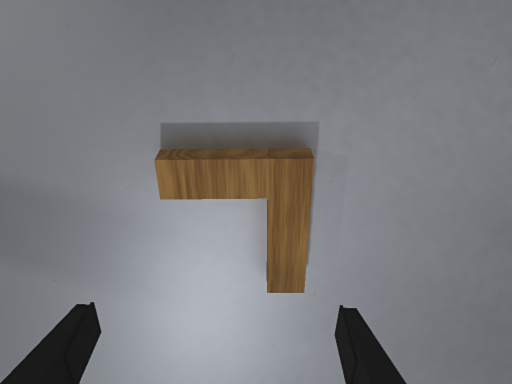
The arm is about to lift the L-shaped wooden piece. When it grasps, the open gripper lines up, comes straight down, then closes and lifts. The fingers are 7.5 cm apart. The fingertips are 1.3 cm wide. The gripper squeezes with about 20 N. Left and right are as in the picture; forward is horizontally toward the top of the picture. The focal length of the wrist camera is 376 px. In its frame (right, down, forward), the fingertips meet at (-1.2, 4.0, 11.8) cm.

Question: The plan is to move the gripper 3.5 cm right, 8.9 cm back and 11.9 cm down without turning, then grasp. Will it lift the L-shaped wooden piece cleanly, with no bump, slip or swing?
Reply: Yes.

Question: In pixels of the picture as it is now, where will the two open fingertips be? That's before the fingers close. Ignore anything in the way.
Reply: (234, 276) and (340, 277)

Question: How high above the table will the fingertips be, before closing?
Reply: 0.8 cm
